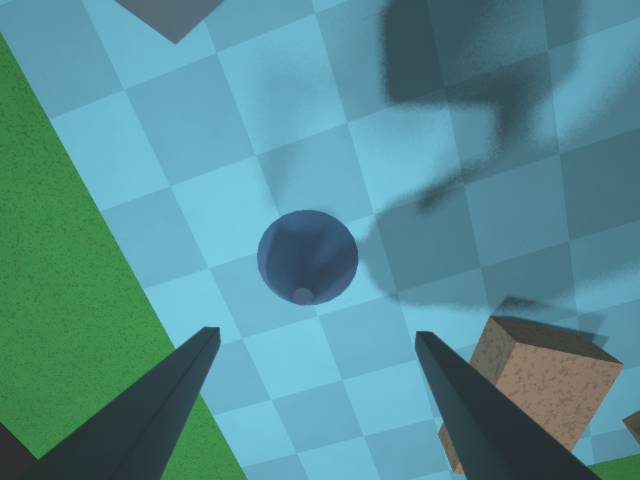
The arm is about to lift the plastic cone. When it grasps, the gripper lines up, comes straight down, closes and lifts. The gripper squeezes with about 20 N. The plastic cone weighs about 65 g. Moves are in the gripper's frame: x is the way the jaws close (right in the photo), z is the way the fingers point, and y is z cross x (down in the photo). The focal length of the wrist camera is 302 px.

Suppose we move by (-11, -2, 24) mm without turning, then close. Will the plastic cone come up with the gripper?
No

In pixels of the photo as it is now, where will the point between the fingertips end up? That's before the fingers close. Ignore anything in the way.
(296, 305)
